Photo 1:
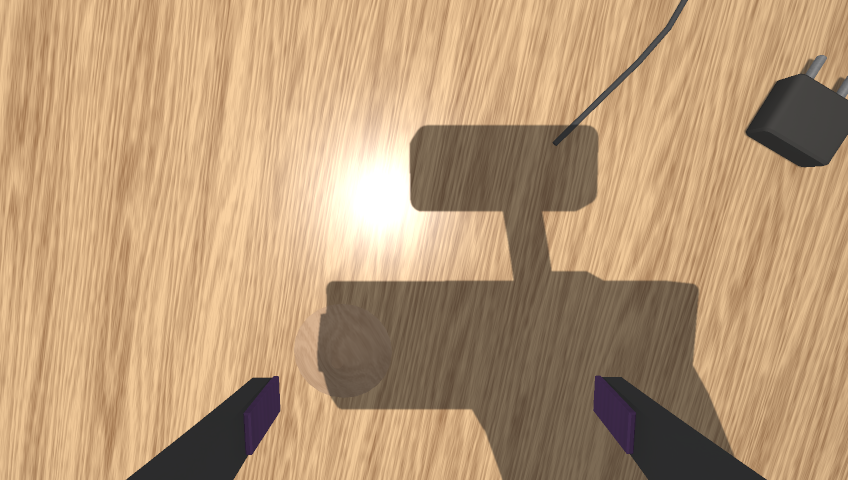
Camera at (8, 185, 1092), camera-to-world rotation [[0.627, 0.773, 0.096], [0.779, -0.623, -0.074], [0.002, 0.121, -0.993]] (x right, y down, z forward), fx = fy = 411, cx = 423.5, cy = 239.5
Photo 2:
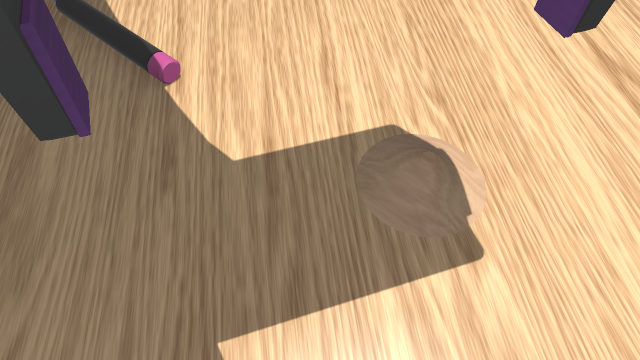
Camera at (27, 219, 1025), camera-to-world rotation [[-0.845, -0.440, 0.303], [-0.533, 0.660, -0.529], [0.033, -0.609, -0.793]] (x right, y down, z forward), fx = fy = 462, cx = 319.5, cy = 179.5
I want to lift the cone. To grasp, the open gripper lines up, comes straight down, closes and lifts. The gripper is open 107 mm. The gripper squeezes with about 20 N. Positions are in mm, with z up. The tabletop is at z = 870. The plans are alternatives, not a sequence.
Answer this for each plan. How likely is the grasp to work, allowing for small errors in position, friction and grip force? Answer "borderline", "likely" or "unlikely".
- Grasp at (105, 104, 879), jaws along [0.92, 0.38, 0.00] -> unlikely
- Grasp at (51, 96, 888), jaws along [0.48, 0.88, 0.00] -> unlikely
